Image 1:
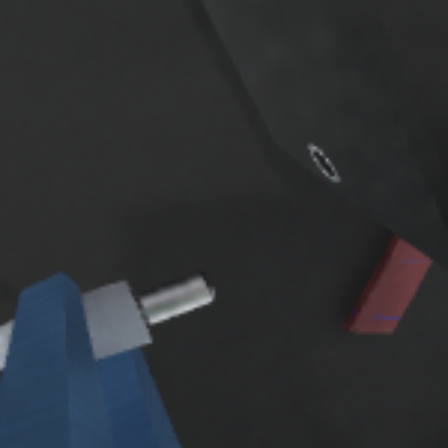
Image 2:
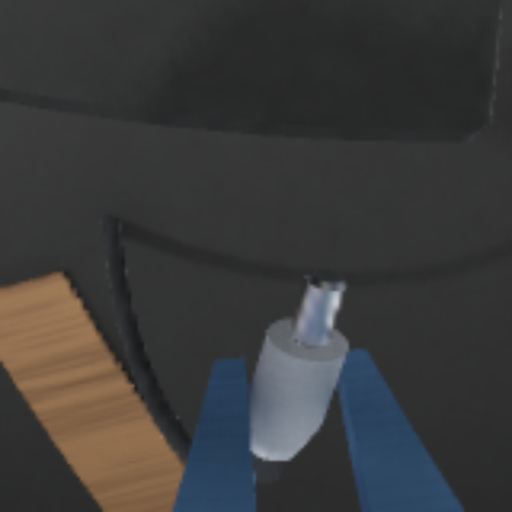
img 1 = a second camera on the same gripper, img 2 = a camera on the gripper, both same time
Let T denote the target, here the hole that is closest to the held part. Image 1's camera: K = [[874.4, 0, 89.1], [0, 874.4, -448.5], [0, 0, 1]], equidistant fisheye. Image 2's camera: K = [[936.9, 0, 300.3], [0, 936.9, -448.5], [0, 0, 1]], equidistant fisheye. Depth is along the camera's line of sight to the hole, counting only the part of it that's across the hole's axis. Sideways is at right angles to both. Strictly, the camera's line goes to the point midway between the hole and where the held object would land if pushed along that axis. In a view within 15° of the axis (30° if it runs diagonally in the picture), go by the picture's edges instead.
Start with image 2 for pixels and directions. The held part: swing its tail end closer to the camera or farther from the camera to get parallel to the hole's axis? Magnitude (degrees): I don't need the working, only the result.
5 degrees closer

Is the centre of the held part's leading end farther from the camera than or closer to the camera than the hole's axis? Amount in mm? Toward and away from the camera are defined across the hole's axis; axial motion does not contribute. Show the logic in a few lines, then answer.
Image 2: leading end at (328, 276), hole at (352, 65)
Image 1: leading end at (210, 283), hole at (324, 163)
Let g be the gap along the axis, d the offset away from image 2's camera, and s the offset to the right in image 2
s ≈ -0.3 mm
In image 2 it looks 29.3 mm out along the axis: 0.98 g - 0.21 d = 29.3
In image 1 it looks 6.5 mm across the axis (down is positive): -0.5 d + 0.86 s = 6.5
Solving: g = 27.0 mm, d = -13.5 mm
So: 13.5 mm closer

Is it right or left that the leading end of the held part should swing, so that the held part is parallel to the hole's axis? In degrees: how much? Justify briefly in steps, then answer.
Leading end at (328, 276)
30 mm back along its center line: (275, 435)
If it were straight, that would be at (307, 450)
The difference has a component of 33.6 px left
At about 7.42 px/mm, that's 33.6 / 7.42 = 4.5 mm
Its tail end leans asin(4.5 / 30) = 9° that way, so its leading end points right
So: 9 degrees left
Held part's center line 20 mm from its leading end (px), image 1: (79, 330)
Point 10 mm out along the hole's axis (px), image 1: (274, 196)
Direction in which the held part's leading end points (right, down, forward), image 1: [0.94, -0.26, 0.22]
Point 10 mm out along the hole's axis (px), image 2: (346, 132)
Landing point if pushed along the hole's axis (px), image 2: (348, 87)
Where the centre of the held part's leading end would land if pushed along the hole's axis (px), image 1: (362, 184)

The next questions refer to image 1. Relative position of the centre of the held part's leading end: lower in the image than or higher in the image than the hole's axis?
Lower
